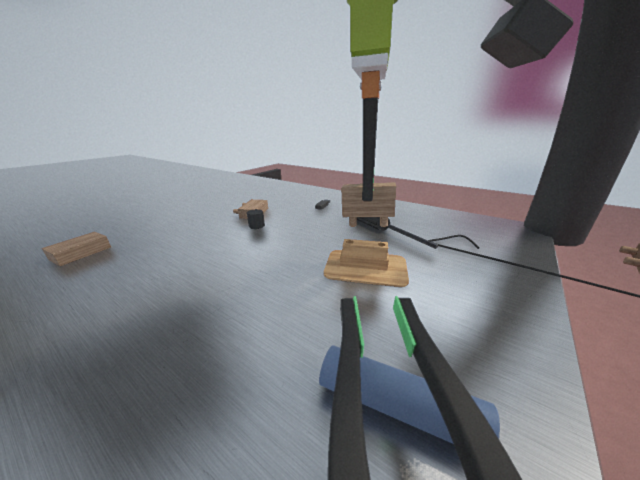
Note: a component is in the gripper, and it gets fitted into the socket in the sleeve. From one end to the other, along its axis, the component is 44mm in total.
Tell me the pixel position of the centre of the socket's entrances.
[365, 243]
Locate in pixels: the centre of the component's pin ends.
[368, 225]
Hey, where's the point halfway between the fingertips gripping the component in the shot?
[368, 196]
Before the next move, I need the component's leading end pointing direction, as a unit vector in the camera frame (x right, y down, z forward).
[0.08, 0.90, 0.44]
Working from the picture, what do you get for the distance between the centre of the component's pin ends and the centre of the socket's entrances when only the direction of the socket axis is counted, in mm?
14.0
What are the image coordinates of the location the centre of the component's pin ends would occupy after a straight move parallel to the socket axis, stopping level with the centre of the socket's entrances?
[367, 237]
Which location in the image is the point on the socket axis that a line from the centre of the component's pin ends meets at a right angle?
[366, 231]
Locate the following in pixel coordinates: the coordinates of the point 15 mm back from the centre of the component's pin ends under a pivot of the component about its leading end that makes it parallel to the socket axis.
[369, 212]
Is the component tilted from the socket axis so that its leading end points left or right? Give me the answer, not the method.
Right
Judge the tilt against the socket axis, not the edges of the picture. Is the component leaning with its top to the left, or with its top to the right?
Top to the left
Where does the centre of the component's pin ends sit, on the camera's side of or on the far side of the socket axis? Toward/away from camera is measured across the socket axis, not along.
Far side
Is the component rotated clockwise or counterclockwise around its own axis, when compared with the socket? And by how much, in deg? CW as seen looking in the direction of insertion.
0.1 deg clockwise
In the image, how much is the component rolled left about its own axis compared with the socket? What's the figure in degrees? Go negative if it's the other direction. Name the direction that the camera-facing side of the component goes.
0.1
